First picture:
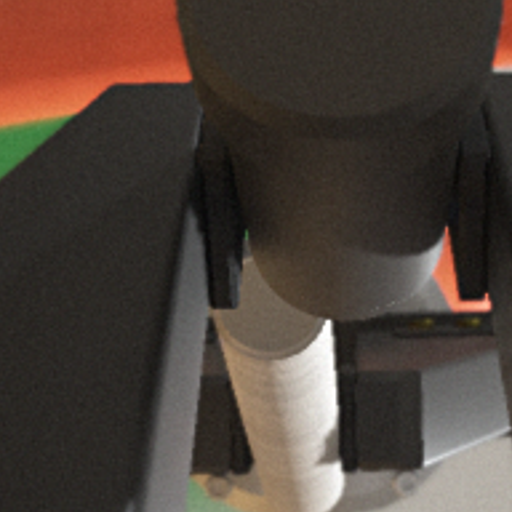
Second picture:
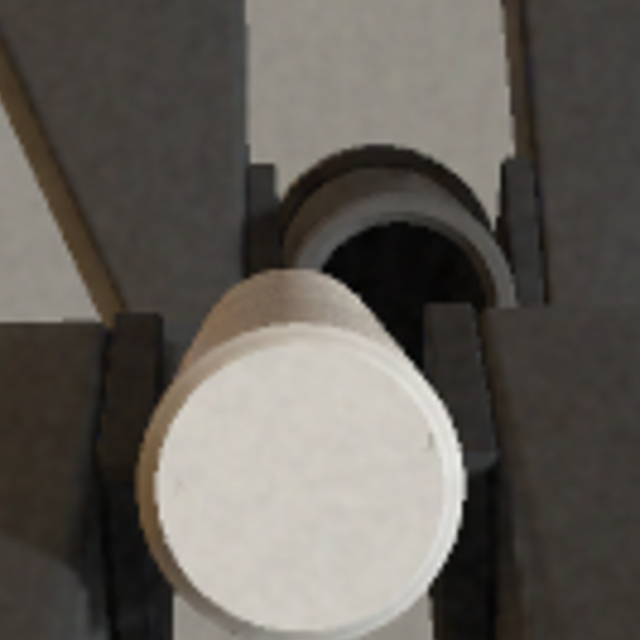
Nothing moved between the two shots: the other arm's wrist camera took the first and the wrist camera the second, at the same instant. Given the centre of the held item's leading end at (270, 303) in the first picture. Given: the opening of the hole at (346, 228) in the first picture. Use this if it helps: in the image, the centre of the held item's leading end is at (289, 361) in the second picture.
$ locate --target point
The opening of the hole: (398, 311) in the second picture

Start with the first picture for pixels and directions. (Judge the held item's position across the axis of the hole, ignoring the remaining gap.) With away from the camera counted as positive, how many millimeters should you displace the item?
-1.2 mm

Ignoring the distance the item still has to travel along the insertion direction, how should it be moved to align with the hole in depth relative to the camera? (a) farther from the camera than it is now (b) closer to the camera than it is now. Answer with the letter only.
b

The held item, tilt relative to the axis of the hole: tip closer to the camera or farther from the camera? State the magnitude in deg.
4 degrees farther

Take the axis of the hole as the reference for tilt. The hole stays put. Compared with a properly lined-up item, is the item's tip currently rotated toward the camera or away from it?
The tip is rotated 4° away from the camera.
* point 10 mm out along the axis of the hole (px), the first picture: (347, 267)
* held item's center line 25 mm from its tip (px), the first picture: (284, 383)
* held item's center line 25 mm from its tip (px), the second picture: (292, 391)
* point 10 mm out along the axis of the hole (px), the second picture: (405, 327)
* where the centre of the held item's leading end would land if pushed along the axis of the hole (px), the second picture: (289, 321)
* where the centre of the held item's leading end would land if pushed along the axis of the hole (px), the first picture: (255, 225)
